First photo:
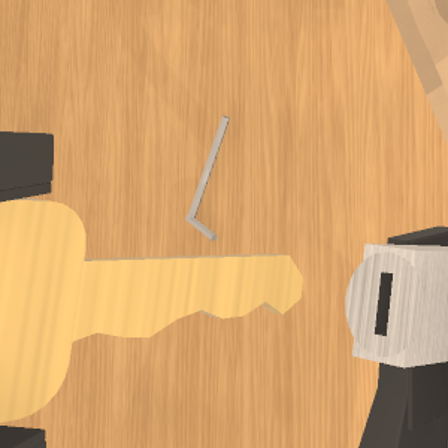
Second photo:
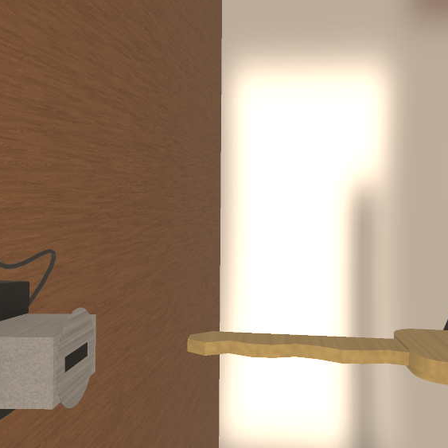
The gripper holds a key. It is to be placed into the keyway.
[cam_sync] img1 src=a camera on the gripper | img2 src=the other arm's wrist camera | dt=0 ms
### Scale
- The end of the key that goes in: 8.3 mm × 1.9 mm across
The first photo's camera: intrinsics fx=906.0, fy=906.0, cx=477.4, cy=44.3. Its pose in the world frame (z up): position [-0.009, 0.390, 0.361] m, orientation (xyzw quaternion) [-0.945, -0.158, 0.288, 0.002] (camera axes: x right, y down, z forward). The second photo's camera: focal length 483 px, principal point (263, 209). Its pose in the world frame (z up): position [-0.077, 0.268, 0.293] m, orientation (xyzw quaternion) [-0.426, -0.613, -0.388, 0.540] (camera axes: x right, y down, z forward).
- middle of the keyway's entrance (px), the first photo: (383, 303)
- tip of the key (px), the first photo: (296, 287)
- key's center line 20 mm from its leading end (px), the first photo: (170, 295)
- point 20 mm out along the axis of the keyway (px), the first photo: (281, 309)
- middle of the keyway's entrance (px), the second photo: (76, 356)
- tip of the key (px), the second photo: (189, 342)
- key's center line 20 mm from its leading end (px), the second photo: (319, 348)
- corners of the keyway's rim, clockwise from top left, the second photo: (64, 357), (87, 341), (87, 355), (64, 373)
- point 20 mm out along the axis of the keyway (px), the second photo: (211, 357)
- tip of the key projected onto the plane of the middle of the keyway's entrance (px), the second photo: (83, 342)
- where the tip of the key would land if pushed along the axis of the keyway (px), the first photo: (377, 284)
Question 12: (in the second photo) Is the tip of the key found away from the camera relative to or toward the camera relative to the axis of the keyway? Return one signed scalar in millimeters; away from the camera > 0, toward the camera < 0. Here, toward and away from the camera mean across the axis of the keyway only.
2
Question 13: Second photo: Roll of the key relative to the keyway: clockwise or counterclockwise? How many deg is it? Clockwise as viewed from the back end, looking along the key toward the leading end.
0°
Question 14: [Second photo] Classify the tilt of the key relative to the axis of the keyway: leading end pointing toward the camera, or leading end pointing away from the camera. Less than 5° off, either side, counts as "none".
none
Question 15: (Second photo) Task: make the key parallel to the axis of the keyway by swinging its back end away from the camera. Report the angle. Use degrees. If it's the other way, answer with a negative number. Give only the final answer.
1
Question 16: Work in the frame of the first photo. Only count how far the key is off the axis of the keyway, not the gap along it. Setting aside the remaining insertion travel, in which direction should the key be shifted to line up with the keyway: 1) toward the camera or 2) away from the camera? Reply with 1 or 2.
1
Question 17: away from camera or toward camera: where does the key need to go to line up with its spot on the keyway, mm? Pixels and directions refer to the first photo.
toward camera, 1 mm
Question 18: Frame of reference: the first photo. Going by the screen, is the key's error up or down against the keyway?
The error is up on the screen.
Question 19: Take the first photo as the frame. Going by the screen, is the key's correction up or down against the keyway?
The correction is down on the screen.
